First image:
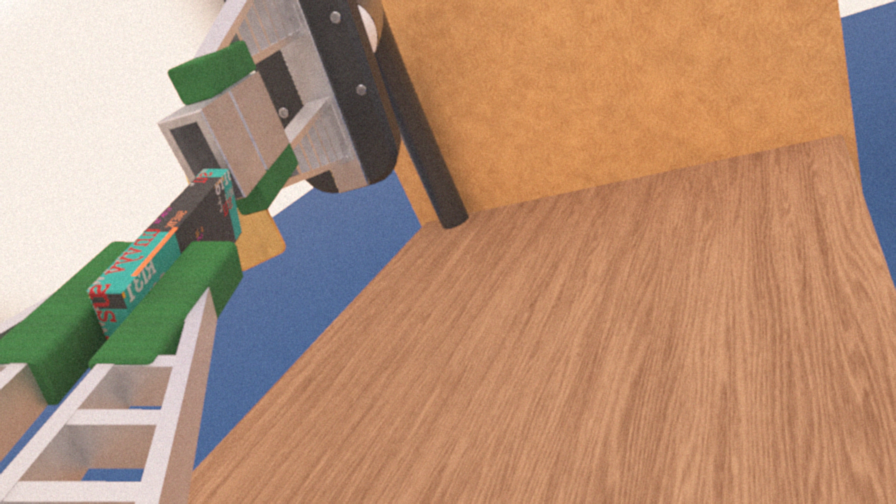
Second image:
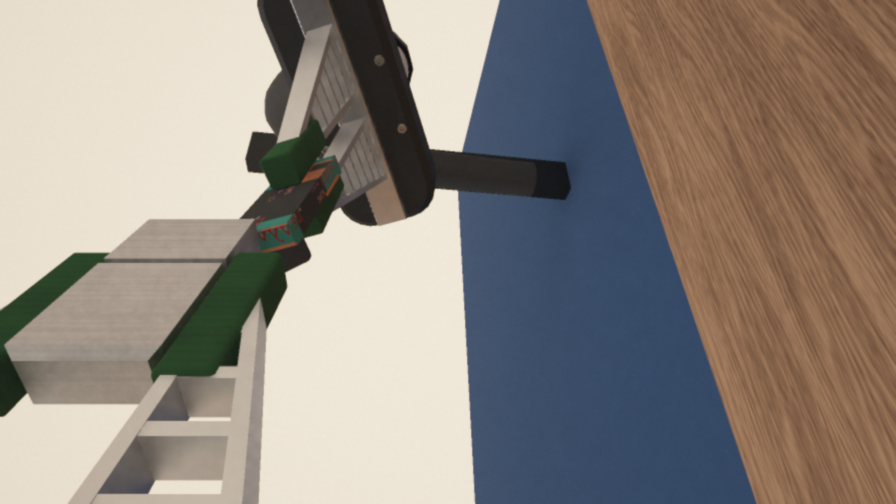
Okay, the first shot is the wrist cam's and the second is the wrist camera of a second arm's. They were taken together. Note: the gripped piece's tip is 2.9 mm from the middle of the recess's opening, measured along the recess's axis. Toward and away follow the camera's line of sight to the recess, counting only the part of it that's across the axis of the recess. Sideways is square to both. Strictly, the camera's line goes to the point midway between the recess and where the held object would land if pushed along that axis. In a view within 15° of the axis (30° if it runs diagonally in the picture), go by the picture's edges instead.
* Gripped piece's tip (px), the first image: [224, 201]
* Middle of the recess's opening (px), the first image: [202, 161]
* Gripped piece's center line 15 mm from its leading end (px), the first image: [204, 226]
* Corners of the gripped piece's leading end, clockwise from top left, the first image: [204, 168], [229, 168], [242, 231], [219, 231]
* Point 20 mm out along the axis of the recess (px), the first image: [168, 191]
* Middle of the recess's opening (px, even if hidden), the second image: [208, 242]
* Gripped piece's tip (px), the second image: [258, 243]
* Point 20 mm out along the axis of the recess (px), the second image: [236, 209]
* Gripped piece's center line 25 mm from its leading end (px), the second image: [286, 205]
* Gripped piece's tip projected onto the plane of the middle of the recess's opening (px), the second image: [254, 248]
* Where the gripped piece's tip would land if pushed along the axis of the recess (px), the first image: [227, 196]
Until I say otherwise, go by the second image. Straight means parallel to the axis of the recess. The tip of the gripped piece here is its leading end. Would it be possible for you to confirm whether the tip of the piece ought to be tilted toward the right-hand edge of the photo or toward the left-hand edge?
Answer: It ought to be tilted toward the right-hand edge.
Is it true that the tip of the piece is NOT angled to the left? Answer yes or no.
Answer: no
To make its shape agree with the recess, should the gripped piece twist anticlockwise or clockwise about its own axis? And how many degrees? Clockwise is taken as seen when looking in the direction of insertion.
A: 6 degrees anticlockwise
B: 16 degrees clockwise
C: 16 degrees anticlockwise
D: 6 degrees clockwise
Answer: C
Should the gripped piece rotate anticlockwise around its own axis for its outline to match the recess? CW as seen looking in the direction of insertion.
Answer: Yes
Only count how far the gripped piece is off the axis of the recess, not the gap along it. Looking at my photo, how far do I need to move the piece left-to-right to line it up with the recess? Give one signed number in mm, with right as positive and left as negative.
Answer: -10 mm
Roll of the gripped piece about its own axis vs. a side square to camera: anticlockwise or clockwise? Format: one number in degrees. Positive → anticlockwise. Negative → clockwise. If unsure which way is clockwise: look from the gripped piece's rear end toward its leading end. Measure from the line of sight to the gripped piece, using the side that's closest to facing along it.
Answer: 34
